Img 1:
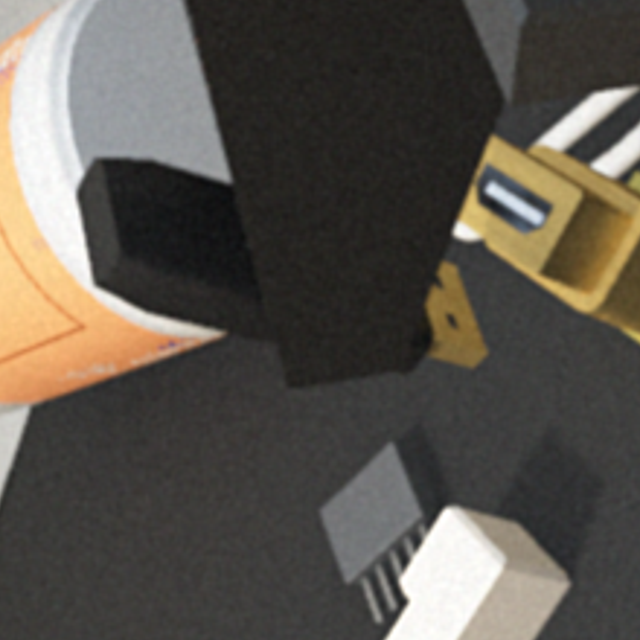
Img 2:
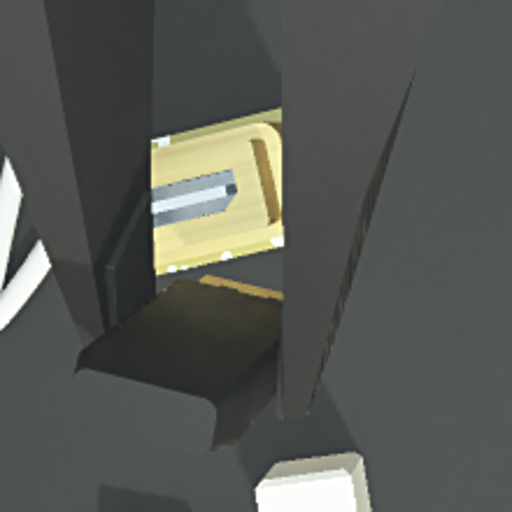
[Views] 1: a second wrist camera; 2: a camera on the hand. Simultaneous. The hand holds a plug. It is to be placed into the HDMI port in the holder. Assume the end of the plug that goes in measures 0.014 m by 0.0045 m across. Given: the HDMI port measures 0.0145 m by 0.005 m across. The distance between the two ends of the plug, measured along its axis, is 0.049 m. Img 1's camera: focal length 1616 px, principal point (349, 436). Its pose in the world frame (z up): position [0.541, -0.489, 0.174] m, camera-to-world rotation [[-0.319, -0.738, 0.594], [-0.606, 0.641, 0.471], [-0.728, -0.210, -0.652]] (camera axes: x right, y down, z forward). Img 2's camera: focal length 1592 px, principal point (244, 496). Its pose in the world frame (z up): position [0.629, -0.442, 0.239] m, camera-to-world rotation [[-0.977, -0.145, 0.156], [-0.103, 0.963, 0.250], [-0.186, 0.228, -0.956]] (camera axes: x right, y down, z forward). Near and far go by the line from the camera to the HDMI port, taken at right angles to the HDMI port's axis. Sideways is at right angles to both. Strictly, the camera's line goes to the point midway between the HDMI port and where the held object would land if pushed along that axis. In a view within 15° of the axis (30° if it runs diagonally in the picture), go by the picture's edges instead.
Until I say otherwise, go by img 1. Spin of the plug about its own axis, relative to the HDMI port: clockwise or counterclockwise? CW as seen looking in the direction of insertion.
Clockwise

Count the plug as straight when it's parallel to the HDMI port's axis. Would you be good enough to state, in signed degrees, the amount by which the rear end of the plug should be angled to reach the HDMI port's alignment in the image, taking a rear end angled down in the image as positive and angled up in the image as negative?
-4°

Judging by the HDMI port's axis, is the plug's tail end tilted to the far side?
Yes

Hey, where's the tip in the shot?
(461, 321)

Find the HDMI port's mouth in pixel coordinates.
(509, 201)

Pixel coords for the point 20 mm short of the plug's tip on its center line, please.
(325, 283)

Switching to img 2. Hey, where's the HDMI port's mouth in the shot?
(182, 200)

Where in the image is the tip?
(256, 304)

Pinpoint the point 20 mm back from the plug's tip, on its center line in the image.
(216, 341)

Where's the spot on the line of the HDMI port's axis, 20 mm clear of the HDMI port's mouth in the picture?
(144, 209)

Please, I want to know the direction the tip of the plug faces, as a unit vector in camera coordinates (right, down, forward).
[0.24, -0.33, 0.91]

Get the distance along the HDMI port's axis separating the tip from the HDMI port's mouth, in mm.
4.2 mm

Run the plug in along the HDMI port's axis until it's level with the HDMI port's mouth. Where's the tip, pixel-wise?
(262, 300)

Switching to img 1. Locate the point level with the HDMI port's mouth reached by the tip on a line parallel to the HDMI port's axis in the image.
(485, 329)

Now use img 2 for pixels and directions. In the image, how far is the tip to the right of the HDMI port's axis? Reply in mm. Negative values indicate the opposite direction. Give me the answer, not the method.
10.4

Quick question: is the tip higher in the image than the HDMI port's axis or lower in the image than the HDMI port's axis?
Lower

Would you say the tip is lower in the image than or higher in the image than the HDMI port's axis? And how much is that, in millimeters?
Lower, 12.5 mm
